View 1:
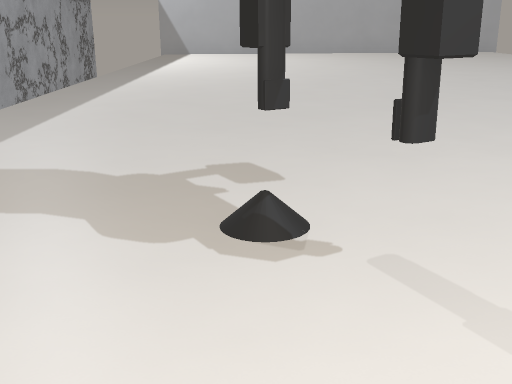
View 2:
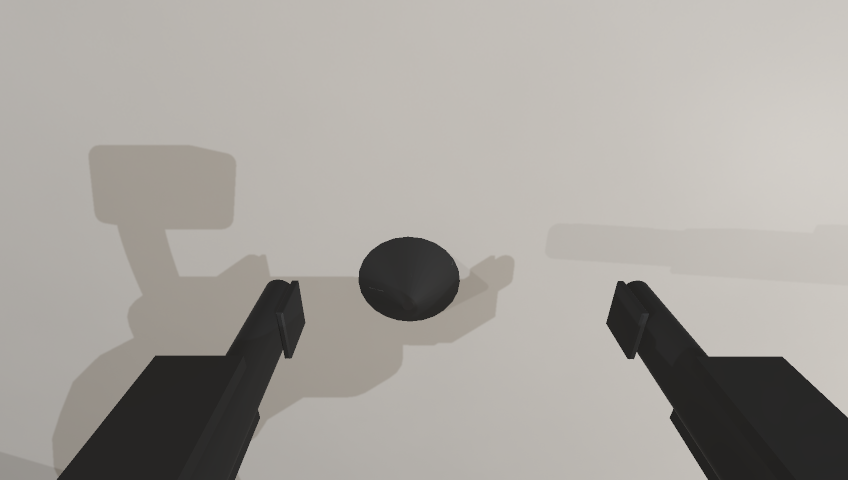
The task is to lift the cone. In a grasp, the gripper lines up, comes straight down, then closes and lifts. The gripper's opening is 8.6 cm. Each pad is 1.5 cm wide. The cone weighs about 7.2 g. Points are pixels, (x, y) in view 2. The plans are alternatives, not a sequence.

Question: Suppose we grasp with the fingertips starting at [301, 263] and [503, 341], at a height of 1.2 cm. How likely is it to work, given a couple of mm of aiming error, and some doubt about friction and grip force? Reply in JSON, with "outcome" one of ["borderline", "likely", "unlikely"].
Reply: {"outcome": "unlikely"}

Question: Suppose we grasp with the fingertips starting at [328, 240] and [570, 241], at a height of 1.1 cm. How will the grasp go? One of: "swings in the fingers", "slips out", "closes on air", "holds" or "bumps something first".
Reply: closes on air
